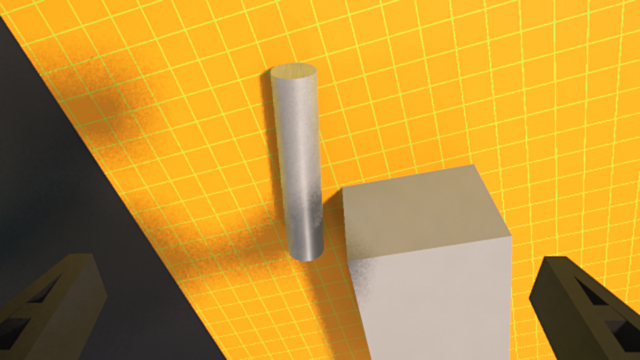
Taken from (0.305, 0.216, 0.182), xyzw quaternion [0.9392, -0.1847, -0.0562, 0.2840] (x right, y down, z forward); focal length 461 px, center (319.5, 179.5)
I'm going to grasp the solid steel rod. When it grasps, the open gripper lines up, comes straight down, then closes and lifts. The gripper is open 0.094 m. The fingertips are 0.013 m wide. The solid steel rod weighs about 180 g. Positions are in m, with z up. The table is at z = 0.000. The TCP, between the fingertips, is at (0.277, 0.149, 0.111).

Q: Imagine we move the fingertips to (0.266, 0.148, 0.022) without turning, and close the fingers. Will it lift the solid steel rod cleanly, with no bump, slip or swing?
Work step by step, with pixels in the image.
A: Open fingertips: (170, 117) and (416, 118)
Their height above the table: 0.022 m
Way in: clear.
Between the pads: nothing. They close 0.004 m short of it.
Answer: No

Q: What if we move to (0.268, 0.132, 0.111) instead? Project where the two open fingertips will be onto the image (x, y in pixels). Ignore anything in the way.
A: (111, 332) and (505, 334)

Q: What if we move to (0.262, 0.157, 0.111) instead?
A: (18, 268) and (459, 270)

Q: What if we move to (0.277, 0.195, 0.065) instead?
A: (57, 18) and (438, 20)

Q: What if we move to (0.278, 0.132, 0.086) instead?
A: (175, 249) and (512, 250)

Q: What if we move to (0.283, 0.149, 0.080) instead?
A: (164, 186) and (515, 188)
